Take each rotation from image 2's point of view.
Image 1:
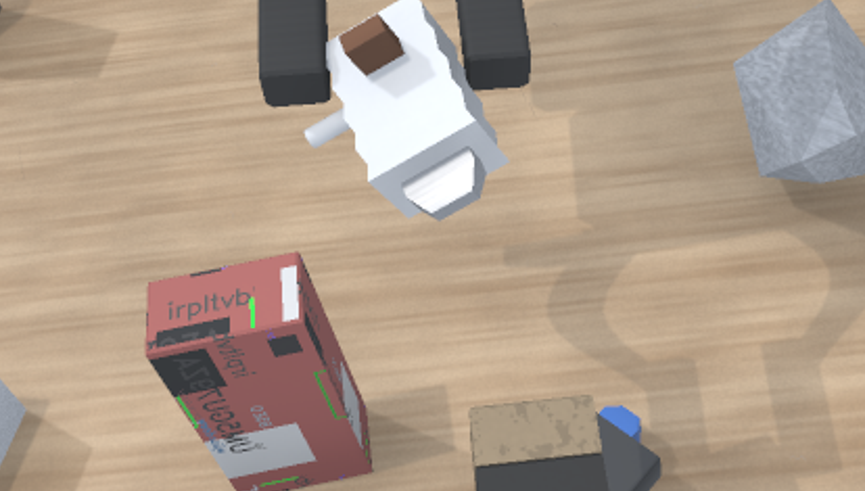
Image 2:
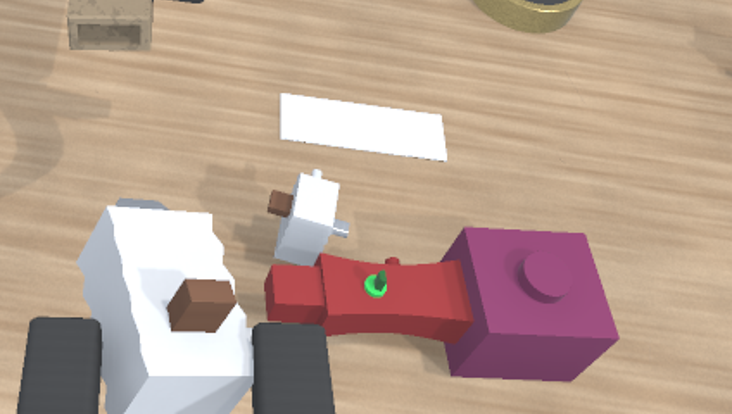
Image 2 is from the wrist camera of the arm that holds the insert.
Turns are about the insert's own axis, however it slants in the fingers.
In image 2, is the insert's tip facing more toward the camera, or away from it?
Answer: Away
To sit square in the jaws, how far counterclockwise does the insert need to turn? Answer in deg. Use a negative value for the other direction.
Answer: 23
